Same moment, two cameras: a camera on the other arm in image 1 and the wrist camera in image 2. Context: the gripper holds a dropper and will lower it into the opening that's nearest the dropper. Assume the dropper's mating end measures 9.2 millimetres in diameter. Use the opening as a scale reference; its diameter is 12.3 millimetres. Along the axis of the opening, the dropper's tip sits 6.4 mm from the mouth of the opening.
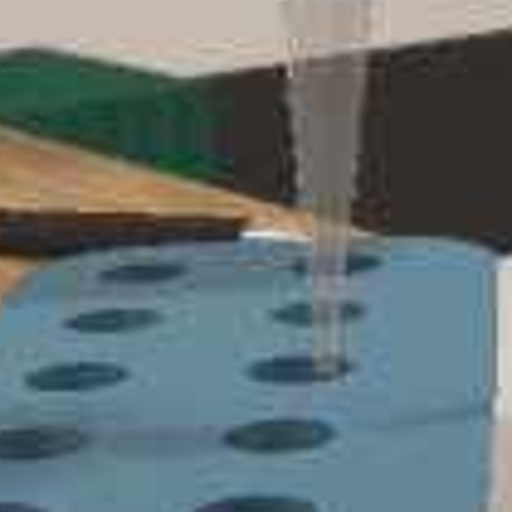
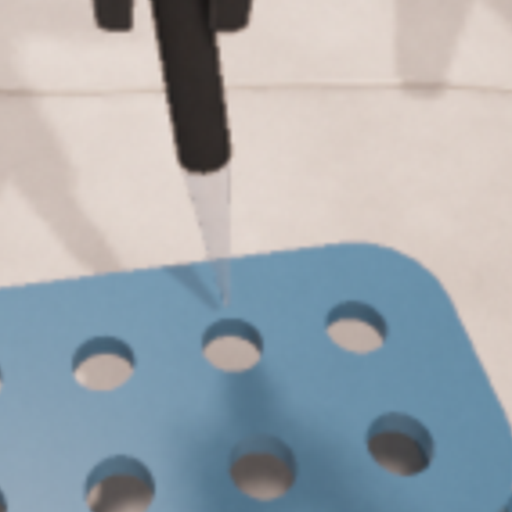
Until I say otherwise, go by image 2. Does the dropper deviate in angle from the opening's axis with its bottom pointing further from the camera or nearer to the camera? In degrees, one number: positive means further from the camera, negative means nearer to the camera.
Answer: -1
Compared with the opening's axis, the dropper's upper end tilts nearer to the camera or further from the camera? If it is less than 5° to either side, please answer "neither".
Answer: neither
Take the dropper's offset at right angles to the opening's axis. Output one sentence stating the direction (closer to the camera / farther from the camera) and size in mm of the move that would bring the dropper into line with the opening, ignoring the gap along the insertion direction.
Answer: Move it 4.9 mm closer to the camera.
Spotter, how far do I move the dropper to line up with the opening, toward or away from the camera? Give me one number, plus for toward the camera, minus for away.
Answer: +4.9 mm
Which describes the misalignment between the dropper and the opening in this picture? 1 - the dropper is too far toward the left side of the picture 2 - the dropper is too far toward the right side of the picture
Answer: 1
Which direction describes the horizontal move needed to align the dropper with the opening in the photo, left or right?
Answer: Right
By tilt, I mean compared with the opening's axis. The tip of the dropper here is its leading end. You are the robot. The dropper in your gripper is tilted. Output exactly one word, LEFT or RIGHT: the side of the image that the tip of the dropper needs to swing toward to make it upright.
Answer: LEFT
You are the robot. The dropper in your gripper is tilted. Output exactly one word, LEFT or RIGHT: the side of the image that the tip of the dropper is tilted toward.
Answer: RIGHT
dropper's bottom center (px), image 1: (325, 374)
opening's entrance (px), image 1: (279, 435)
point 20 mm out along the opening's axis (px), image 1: (266, 248)
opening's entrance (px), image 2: (232, 343)
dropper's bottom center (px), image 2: (226, 302)
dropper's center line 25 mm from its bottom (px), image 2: (213, 213)
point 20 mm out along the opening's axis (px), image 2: (236, 277)
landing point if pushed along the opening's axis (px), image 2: (225, 322)
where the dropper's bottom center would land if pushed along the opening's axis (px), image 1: (328, 433)
